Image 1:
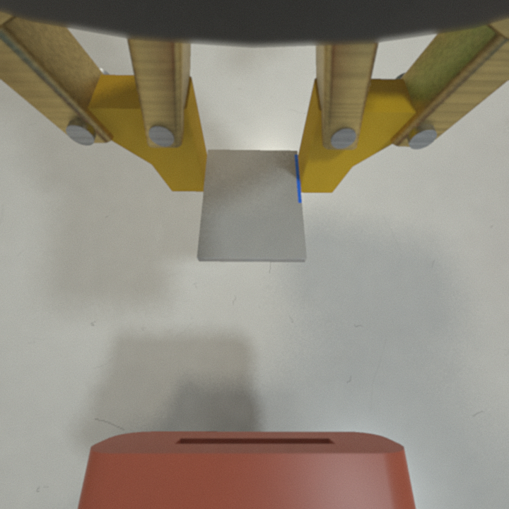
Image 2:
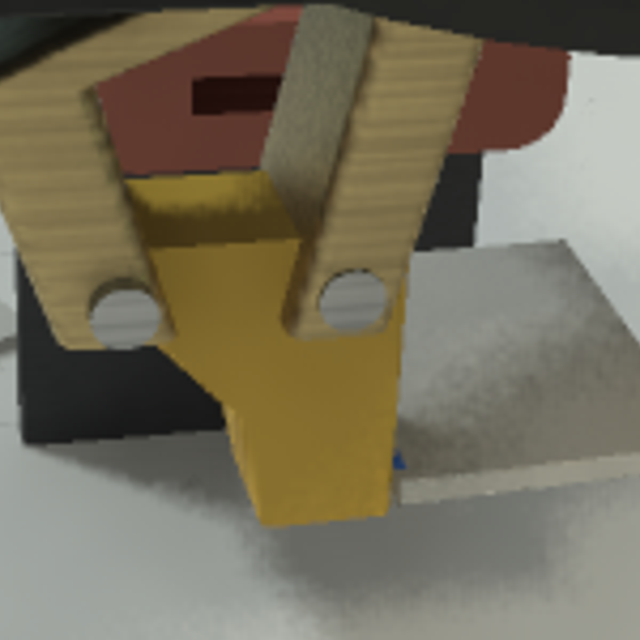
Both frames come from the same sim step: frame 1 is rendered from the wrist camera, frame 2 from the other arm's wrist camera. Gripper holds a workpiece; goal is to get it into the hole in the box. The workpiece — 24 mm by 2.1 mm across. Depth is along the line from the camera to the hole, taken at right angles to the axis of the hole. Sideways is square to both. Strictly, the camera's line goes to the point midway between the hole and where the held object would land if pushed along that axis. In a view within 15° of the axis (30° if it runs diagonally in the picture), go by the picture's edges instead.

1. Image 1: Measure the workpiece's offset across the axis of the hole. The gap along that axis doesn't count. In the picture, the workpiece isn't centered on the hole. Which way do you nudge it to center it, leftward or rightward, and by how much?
Rightward, 0.8 mm
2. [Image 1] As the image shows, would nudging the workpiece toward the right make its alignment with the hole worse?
No
